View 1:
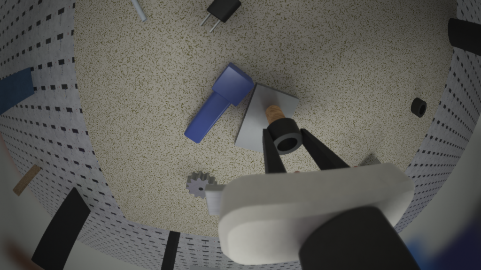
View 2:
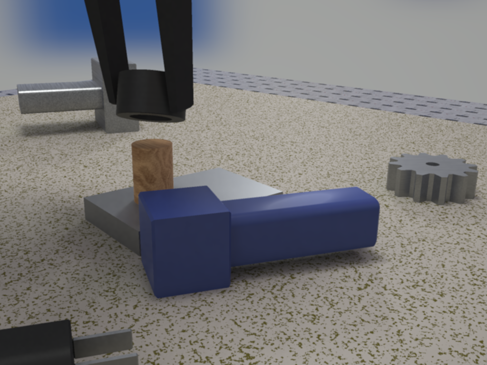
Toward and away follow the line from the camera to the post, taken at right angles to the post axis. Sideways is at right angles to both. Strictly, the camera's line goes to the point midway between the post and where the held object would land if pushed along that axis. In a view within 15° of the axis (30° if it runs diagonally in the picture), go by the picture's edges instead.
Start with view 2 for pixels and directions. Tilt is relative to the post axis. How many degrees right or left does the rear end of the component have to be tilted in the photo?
6° left.
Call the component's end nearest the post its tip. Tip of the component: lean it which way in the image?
Right
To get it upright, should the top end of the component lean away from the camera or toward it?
toward
